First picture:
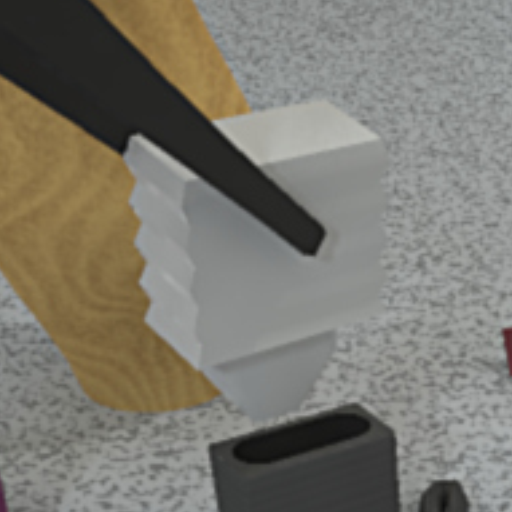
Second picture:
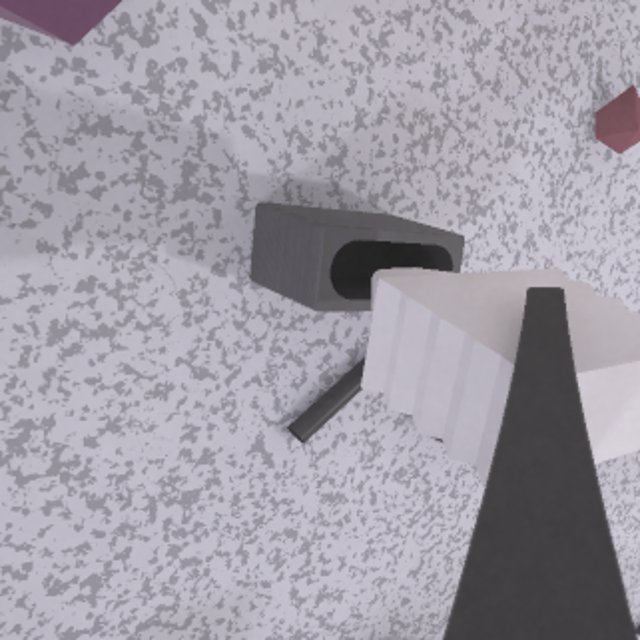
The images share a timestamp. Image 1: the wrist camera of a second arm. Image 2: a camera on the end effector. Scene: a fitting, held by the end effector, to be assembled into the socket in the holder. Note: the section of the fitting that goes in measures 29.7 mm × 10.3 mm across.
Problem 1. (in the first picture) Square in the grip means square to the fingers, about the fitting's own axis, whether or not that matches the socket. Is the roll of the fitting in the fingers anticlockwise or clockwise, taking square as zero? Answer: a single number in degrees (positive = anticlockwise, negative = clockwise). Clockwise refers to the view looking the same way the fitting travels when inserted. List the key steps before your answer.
Across its tip, its midline runs from (249, 419) to (299, 402)
Square in the fingers, that would run from (252, 422) to (295, 400)
So it's rolled about 11° clockwise
=> -11
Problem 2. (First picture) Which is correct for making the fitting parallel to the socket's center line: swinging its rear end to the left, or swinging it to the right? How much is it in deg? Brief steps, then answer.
Tip at (274, 411)
50 mm back along its center line: (261, 179)
If it were straight, that would be at (243, 164)
The difference has a component of 17.2 px to the right
At about 5.62 px/mm, that's 17.2 / 5.62 = 3.1 mm
Its rear end leans asin(3.1 / 50) = 4° that way, so its tip points to the left
=> 4 degrees left
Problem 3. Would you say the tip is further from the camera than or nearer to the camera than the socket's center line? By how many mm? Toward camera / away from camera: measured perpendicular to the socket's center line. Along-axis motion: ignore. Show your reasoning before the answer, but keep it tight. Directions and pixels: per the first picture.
The first picture: tip at (274, 411), socket at (302, 437)
The second picture: tip at (397, 278), socket at (395, 271)
Let g be the gap along the axis, d the offset away from the first picture's camera, and s the offset to the right in the first picture
s ≈ -5.2 mm
In the first picture it looks 5.8 mm out along the axis: 0.88 g + 0.47 d = 5.8
In the second picture it looks 1.2 mm across the axis (down is positive): -0.98 d + 0.18 s = 1.2
Solving: g = 7.8 mm, d = -2.2 mm
=> 2.2 mm nearer
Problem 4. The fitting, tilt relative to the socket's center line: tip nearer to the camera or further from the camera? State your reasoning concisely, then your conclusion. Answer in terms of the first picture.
If it were straight, the fitting would be seen about 63° from end-on
It's seen about 55° from end-on
Its rear end leans 63 - 55 = 8° nearer to the camera, so its tip points further from the camera
=> Further
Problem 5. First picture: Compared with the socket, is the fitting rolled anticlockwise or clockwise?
Anticlockwise
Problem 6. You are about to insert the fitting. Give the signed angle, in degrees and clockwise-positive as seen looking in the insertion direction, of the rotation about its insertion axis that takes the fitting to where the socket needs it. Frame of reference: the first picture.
+4°
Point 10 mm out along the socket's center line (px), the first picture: (298, 395)
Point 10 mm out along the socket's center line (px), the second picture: (426, 282)
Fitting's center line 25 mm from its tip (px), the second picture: (478, 329)
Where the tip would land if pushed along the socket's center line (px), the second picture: (373, 269)
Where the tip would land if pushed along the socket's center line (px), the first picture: (278, 444)
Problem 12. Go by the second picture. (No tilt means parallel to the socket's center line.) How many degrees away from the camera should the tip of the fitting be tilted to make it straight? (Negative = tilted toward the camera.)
2°
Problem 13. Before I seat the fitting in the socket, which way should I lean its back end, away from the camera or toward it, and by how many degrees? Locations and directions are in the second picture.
Toward the camera, by 2 degrees.
